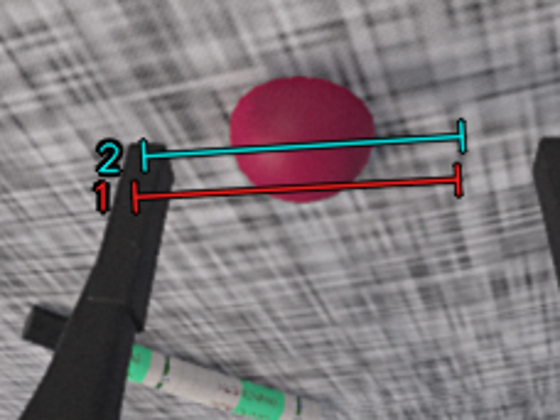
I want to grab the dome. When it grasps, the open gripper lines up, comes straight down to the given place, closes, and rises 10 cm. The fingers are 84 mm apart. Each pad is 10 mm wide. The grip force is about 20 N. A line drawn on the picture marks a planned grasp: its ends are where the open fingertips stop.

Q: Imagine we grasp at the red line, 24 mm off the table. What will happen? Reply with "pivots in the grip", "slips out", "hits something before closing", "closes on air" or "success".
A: closes on air
